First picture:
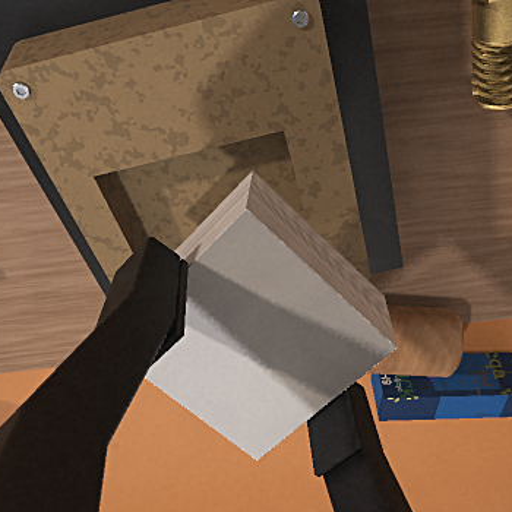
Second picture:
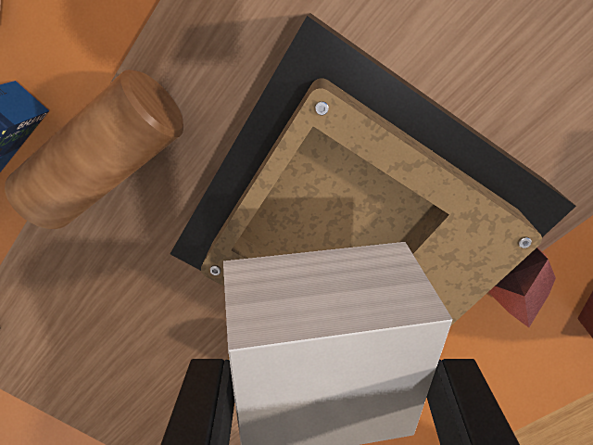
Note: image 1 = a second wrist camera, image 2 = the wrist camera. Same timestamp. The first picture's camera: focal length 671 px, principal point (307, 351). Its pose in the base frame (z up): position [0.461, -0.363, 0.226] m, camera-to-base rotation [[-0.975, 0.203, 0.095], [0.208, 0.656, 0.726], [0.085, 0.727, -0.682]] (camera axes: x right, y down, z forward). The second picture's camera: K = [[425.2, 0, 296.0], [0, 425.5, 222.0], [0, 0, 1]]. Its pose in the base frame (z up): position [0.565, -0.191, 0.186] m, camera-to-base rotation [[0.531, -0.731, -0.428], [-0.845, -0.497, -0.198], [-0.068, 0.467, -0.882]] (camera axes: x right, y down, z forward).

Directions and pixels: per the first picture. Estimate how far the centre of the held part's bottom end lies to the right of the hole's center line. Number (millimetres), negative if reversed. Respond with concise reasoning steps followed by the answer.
Leading end at (257, 295), hole at (217, 231)
Gap along the axis ≈ 34.0 mm
Pushed straight in, it lands at (254, 224)
Its miss has a component of 36.9 px right
Scale that way ≈ 3.12 px/mm
Offset = 36.9 / 3.12 = 11.8 mm
Final answer: +11.8
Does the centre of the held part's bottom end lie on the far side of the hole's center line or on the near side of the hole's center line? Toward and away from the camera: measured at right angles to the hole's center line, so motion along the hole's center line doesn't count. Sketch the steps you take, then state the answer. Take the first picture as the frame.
The first picture: leading end at (257, 295), hole at (217, 231)
The second picture: leading end at (313, 313), hole at (335, 233)
Let g be the gap along the axis, d the offset away from the first picture's camera, and s the offset to the right in the first picture
s ≈ 11.8 mm
In the first picture it looks 17.6 mm out along the axis: 0.6 g + 0.8 d - 0.04 s = 17.6
In the second picture it looks 24.9 mm out along the axis: 0.49 g - 0.68 d + 0.54 s = 24.9
Solving: g = 33.9 mm, d = -2.8 mm
Final answer: Near side
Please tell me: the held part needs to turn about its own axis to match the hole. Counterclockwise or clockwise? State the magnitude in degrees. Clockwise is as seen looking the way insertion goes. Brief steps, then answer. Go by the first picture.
Across its leading end, its midline runs from (188, 236) to (320, 349)
Matched to the hole, that would run from (232, 211) to (279, 369)
So it's rolled about 32° counterclockwise
Final answer: Clockwise, 32 degrees
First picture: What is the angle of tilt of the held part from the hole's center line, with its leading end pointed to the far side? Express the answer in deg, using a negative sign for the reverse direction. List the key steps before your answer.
Leading end at (257, 295)
20 mm back along its center line: (254, 329)
If it were straight, that would be at (260, 346)
The difference has a component of 14.1 px to the near side
At about 2.65 px/mm, that's 14.1 / 2.65 = 5.3 mm
Its tail end leans asin(5.3 / 20) = 15° that way, so its leading end points to the far side
Final answer: +15
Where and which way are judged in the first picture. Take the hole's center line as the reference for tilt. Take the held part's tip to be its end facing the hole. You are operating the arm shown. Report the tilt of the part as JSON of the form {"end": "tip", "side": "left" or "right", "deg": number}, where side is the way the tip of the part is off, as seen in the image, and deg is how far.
{"end": "tip", "side": "right", "deg": 5}
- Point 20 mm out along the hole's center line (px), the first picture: (217, 272)
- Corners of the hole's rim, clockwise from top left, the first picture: (93, 176), (283, 130), (322, 278), (164, 313)
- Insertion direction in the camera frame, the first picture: [-0.09, -0.73, 0.68]
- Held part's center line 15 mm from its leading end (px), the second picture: (324, 353)
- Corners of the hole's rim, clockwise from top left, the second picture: (313, 126), (449, 214), (353, 318), (230, 250)
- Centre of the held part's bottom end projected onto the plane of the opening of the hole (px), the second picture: (316, 255)
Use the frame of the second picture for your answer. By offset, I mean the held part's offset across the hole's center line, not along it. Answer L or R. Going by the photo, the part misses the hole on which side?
L
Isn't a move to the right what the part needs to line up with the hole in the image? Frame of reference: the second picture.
Yes
